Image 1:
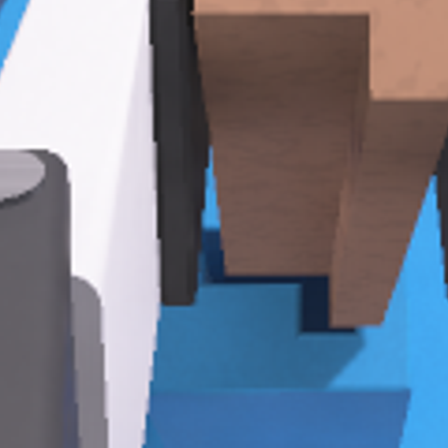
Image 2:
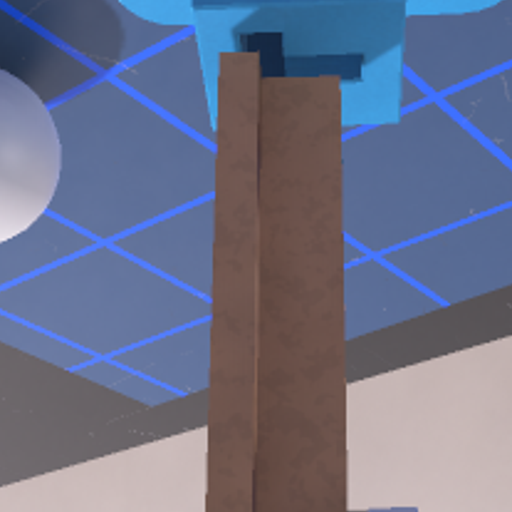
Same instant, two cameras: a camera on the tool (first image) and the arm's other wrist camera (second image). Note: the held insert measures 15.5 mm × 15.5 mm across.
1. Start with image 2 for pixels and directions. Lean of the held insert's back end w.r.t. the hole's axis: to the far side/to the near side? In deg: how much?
near side, 3°
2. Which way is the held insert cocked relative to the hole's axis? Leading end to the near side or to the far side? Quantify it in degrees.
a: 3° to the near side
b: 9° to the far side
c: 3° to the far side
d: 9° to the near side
c
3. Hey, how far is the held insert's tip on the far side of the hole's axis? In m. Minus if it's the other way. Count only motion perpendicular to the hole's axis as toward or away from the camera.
0.0001
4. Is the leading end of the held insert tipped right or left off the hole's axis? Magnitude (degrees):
right, 1°
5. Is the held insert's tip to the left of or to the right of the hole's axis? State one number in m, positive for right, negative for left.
-0.0028
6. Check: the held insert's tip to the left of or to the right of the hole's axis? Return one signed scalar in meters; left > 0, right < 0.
0.0028
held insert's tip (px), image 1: (303, 247)
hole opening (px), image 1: (276, 255)
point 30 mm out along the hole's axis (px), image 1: (269, 177)
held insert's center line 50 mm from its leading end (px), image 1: (312, 132)
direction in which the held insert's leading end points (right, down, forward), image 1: [-0.04, 0.41, 0.91]
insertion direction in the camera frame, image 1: [-0.02, 0.46, 0.89]
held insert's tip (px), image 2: (282, 90)
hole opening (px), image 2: (302, 70)
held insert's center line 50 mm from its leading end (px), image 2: (280, 432)
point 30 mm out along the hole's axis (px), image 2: (309, 269)
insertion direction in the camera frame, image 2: [-0.03, -0.93, 0.36]
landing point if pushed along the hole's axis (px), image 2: (282, 71)
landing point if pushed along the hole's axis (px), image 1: (303, 254)
